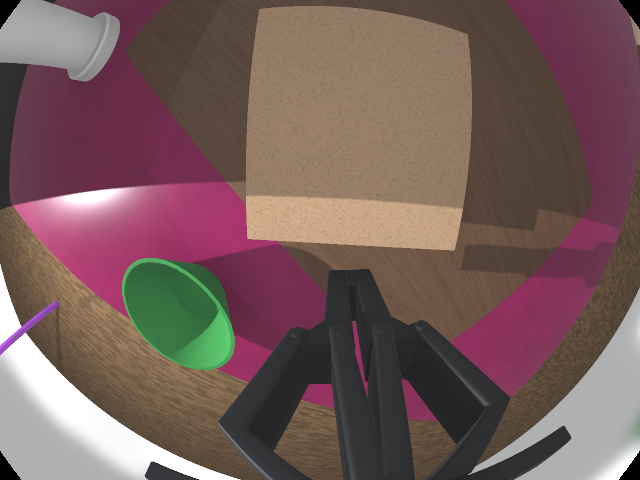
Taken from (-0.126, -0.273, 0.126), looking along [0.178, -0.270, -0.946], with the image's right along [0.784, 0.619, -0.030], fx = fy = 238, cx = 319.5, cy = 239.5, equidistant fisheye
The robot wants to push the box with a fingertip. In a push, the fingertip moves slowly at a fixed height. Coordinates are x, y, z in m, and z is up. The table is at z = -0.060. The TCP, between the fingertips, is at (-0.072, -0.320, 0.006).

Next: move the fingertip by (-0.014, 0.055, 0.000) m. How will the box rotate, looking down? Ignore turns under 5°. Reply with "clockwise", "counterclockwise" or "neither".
counterclockwise

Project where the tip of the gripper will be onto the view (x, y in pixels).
(397, 199)

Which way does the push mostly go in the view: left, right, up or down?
up
